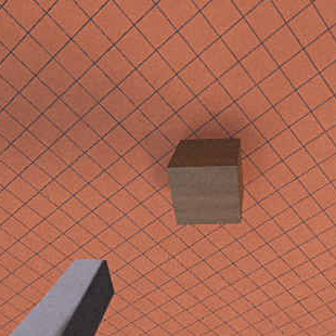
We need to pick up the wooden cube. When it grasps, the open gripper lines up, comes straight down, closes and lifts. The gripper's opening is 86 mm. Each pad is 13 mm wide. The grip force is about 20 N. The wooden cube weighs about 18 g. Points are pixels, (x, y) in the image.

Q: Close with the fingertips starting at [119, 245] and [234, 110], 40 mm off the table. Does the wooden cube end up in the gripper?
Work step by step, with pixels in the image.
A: Way in: clear.
Between the pads: nothing. They close 9 mm short of it.
Answer: No
